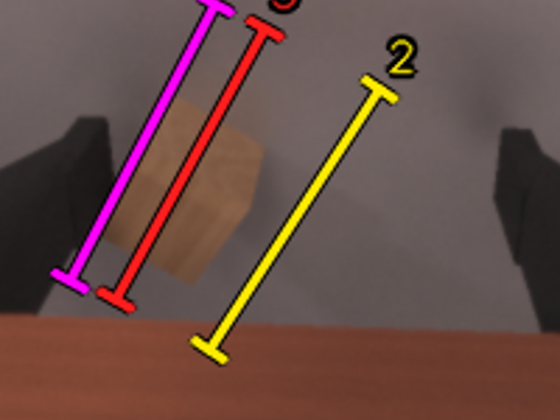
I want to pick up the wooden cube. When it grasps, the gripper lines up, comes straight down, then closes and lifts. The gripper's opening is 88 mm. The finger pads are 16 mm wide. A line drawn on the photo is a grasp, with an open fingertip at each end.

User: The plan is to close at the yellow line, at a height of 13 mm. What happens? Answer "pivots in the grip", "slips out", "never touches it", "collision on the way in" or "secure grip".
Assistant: never touches it
